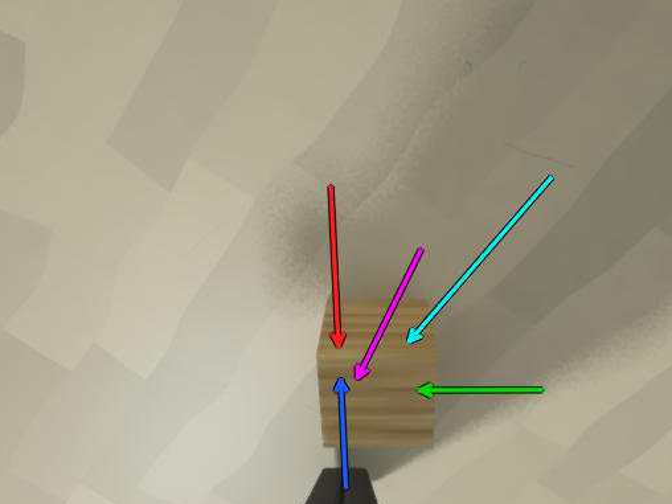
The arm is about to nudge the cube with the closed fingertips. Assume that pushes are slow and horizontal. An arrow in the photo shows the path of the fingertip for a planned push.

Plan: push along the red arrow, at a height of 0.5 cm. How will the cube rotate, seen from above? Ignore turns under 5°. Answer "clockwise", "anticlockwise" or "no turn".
anticlockwise

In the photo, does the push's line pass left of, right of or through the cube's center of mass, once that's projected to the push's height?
Left of it

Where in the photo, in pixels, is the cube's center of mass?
[377, 370]

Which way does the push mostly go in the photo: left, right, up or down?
down

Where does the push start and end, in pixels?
From [330, 187] to [338, 345]
